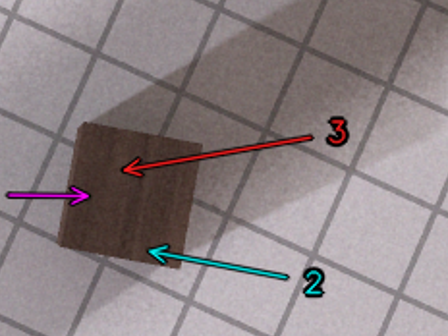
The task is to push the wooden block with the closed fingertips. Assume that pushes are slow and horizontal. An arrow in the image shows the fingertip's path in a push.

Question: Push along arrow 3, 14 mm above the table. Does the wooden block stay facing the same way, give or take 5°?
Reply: No.
